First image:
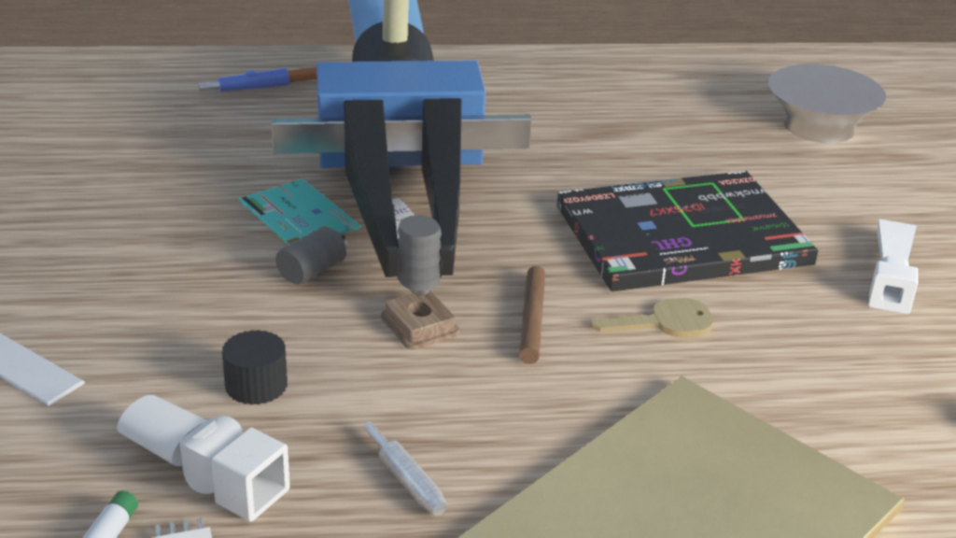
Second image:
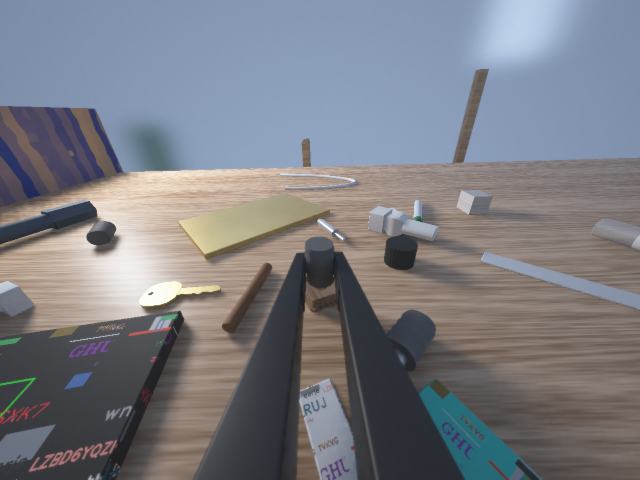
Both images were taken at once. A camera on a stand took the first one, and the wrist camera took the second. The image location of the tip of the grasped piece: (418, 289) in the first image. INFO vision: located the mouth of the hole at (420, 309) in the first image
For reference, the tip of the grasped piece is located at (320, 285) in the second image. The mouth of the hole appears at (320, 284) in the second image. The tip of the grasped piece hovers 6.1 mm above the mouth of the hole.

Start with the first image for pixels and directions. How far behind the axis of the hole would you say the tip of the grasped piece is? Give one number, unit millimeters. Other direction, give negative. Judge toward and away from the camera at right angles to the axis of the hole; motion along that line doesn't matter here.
+7.2
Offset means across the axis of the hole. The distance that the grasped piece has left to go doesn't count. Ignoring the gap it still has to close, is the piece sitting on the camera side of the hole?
No
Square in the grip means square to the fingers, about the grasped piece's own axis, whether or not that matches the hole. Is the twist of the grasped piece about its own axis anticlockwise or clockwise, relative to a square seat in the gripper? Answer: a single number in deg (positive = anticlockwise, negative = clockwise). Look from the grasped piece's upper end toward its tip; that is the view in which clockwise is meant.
+24
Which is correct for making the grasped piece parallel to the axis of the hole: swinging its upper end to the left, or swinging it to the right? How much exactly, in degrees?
0 deg
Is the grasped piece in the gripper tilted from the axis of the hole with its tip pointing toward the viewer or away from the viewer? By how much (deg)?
0 deg
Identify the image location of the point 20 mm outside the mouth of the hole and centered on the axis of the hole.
(420, 272)
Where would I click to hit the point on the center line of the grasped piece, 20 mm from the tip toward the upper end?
(419, 251)
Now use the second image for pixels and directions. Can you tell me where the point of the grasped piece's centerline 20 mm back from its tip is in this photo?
(319, 261)
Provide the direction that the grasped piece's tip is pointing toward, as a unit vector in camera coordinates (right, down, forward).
[0.03, 0.87, 0.49]
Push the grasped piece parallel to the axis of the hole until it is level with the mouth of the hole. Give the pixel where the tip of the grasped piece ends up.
(320, 291)
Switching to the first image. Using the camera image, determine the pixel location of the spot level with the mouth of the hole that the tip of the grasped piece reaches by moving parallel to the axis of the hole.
(418, 300)
